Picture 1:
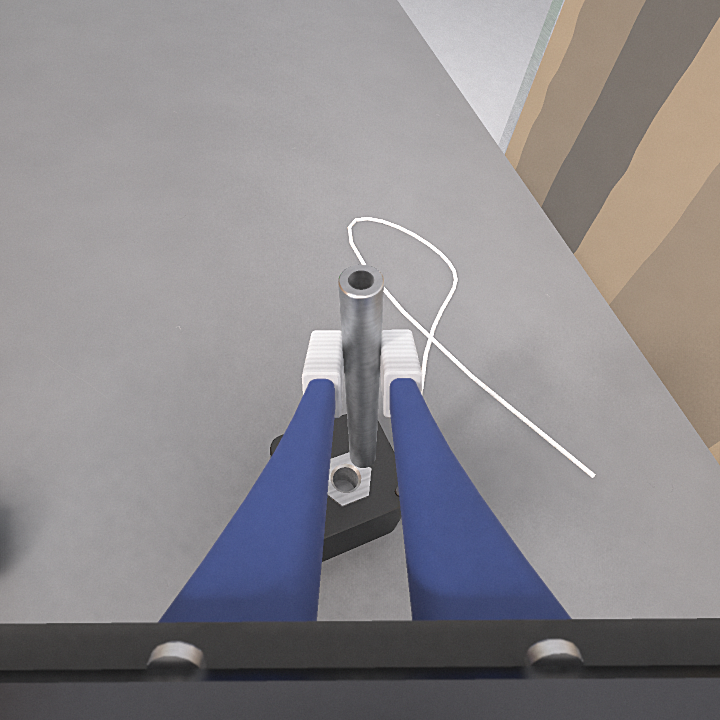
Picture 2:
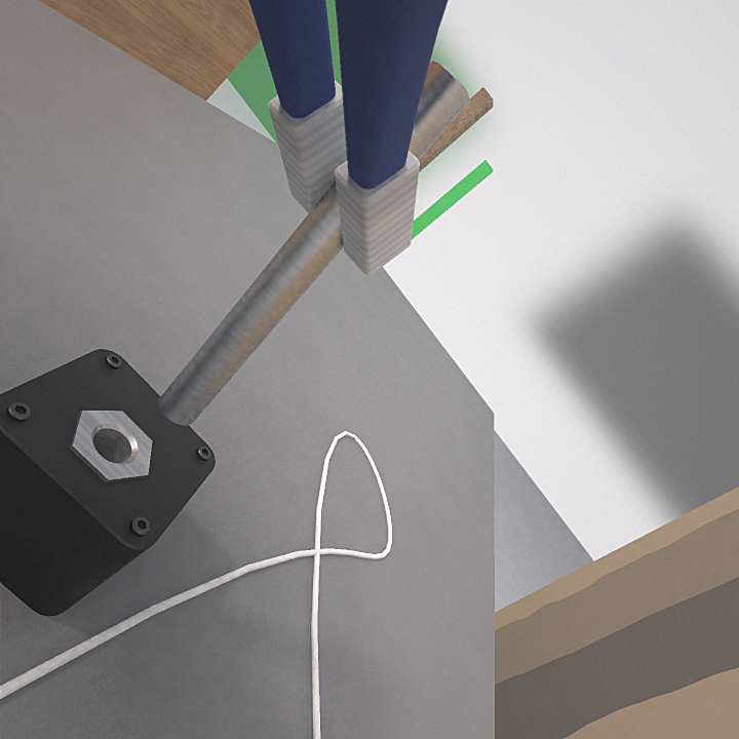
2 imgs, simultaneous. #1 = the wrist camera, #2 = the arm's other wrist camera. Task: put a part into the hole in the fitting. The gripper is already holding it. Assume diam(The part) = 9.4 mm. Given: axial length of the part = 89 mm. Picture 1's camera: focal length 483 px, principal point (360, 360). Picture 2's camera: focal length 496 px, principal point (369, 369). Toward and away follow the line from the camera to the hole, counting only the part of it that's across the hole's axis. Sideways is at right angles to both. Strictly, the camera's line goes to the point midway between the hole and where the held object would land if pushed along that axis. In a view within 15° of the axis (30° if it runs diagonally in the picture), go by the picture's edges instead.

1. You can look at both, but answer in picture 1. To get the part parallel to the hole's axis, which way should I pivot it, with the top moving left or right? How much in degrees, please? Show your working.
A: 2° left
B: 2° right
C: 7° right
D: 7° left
Tip at (362, 455)
50 mm back along its center line: (362, 381)
If it were straight, that would be at (386, 376)
The difference has a component of 22.0 px left
At about 3.67 px/mm, that's 22.0 / 3.67 = 6.0 mm
Its top leans asin(6.0 / 50) = 7° that way, so its tip points right
So: C
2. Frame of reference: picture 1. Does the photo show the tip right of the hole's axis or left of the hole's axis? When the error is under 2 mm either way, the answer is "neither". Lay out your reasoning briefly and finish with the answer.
Tip at (362, 455), hole at (345, 478)
Gap along the axis ≈ 20.9 mm
Pushed straight in, it lands at (355, 478)
Its miss has a component of 9.9 px right
Scale that way ≈ 2.56 px/mm
Offset = 9.9 / 2.56 = 3.9 mm
So: Right
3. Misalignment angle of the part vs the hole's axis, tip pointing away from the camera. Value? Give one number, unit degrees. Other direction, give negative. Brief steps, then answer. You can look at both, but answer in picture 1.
If it were straight, the part would be seen about 26° from end-on
It's seen about 23° from end-on
Its top leans 26 - 23 = 3° towards the camera, so its tip points away from the camera
So: 3
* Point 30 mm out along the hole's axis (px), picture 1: (354, 443)
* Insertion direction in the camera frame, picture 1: [-0.12, 0.59, 0.80]
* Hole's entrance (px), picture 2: (115, 443)
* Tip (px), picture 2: (177, 409)
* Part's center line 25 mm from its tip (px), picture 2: (239, 334)
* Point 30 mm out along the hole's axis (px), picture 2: (194, 373)
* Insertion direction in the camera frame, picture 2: [-0.76, 0.58, 0.30]
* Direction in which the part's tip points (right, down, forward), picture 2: [-0.67, 0.68, 0.31]
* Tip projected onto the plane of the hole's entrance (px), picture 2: (122, 456)
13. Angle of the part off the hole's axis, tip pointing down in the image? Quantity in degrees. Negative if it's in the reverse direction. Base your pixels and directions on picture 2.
8
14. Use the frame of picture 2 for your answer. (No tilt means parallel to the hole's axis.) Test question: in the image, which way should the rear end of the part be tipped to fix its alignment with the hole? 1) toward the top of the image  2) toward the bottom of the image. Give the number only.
2
